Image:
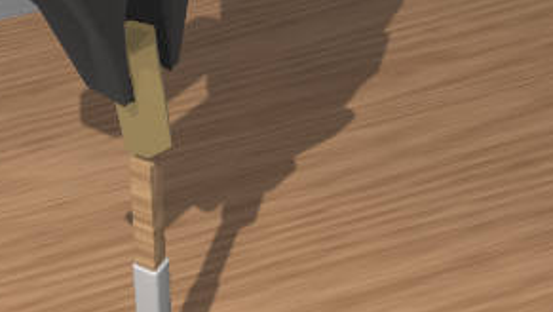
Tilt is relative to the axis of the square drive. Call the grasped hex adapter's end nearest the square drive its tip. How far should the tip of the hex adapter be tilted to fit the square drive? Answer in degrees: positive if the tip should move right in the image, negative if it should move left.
-6°
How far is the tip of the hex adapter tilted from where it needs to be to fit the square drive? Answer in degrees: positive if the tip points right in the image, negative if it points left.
+6°
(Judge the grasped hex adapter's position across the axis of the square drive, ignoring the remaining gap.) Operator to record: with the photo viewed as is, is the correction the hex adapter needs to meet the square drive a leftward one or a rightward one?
Leftward
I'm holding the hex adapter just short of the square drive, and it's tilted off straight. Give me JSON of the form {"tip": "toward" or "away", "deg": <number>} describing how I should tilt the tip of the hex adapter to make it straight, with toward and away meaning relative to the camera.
{"tip": "toward", "deg": 9}
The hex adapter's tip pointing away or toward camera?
away
